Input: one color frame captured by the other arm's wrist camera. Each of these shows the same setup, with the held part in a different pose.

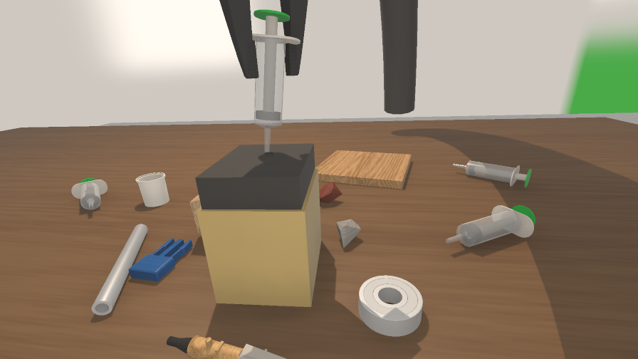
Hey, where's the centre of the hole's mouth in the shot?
[269, 153]
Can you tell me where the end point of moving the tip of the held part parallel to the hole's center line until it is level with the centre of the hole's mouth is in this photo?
[266, 152]

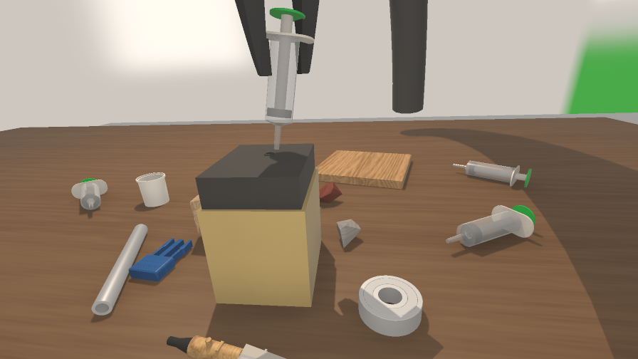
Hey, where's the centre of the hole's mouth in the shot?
[269, 153]
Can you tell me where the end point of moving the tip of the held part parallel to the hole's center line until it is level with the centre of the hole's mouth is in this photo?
[276, 151]

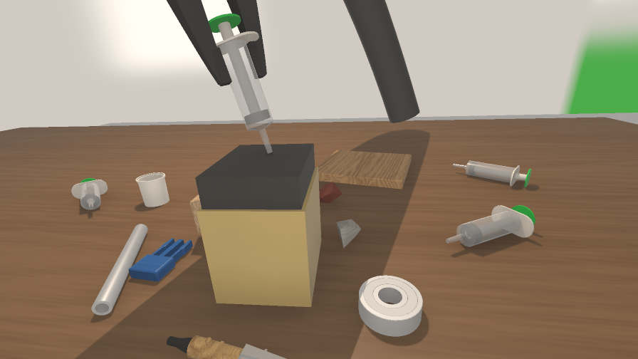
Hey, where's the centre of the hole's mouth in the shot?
[269, 153]
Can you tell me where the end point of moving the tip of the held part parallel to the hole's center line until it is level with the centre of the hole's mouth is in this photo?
[270, 154]
